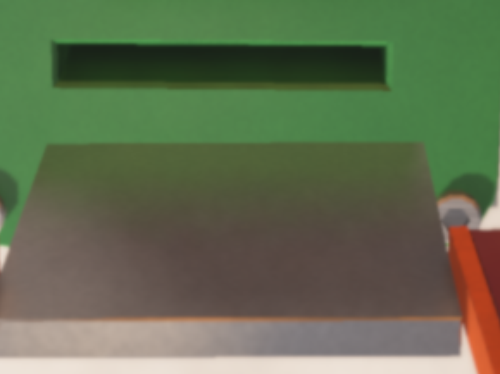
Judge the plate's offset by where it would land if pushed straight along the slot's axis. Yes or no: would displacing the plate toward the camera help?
No
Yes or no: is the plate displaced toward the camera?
Yes
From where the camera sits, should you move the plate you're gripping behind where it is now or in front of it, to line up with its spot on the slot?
Behind
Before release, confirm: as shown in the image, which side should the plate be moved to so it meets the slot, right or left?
Left
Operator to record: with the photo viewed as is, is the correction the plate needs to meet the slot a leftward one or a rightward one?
Leftward
